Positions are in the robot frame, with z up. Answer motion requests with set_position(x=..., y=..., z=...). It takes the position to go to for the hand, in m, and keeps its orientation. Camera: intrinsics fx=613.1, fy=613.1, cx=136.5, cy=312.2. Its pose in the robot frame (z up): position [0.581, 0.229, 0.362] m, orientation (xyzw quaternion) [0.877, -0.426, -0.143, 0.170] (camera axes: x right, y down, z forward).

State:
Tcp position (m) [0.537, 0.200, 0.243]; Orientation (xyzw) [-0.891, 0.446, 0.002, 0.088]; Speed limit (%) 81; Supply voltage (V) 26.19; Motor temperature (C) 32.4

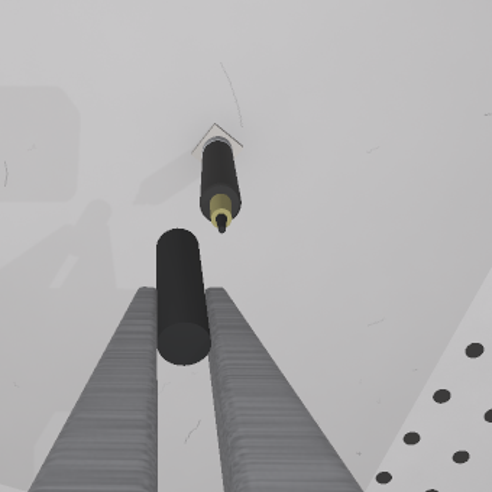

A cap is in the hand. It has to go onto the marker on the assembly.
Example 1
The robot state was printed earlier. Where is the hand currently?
[0.537, 0.200, 0.243]
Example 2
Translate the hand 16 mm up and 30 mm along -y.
set_position(x=0.537, y=0.170, z=0.259)
